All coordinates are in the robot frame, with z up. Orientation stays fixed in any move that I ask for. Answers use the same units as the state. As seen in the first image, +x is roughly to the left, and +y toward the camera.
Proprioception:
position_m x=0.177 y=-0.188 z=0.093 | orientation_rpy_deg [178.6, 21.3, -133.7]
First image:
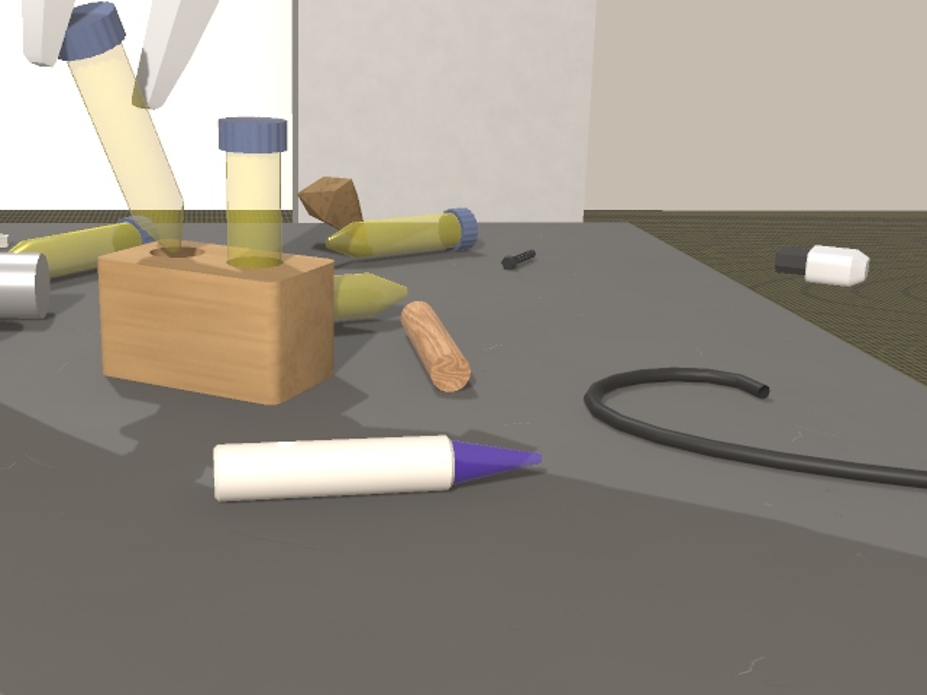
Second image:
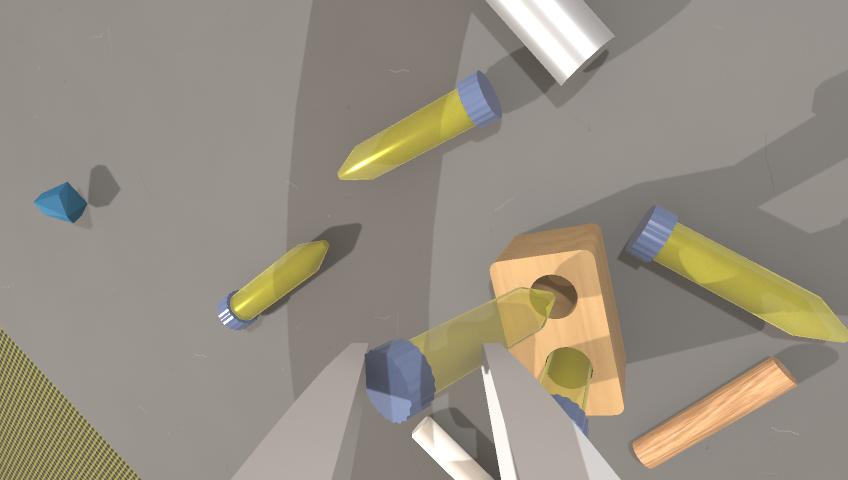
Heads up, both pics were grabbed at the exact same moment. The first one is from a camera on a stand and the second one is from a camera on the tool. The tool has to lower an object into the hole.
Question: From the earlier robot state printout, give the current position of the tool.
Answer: x=0.177 y=-0.188 z=0.093

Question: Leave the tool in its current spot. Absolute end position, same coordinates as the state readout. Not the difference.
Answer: x=0.177 y=-0.188 z=0.093
